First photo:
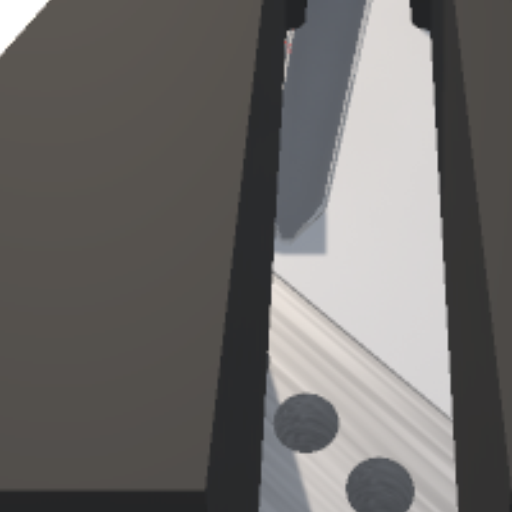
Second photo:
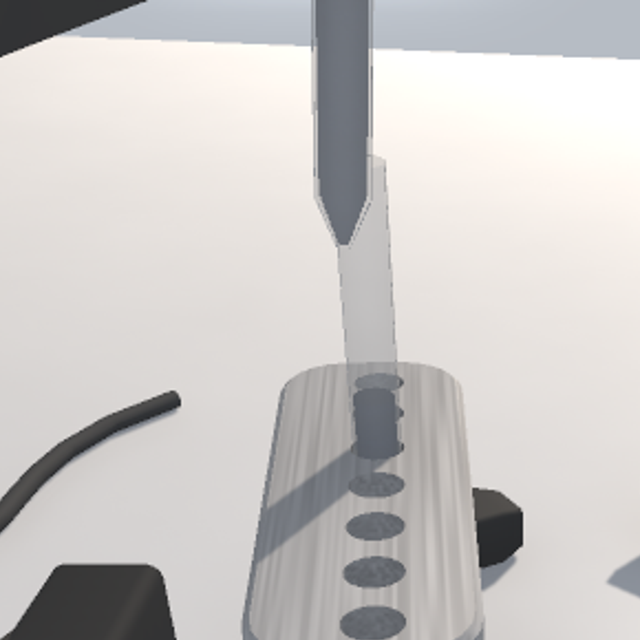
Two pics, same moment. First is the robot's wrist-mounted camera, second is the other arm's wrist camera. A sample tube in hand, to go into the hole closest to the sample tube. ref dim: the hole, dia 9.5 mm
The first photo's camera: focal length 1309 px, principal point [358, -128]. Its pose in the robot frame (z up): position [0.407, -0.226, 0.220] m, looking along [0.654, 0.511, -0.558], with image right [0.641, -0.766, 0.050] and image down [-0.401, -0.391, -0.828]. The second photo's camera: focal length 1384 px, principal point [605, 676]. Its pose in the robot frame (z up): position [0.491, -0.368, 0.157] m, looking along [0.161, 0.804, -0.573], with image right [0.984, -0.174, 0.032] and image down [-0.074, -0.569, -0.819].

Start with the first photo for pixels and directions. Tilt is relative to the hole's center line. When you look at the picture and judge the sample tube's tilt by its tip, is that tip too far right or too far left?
The tip is too far left.
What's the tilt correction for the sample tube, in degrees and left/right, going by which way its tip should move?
6° right
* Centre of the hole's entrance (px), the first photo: [306, 422]
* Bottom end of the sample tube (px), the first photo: [286, 238]
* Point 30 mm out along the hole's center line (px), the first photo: [312, 286]
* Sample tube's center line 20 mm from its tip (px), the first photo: [308, 126]
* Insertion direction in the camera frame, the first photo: [-0.05, 0.83, 0.56]
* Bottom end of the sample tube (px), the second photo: [343, 247]
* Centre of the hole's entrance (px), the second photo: [376, 485]
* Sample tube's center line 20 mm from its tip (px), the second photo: [342, 114]
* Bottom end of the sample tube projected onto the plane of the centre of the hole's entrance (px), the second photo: [361, 478]
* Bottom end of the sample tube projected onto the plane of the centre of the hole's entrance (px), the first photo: [280, 422]
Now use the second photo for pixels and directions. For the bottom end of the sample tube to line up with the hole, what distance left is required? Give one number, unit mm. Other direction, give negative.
-2.5
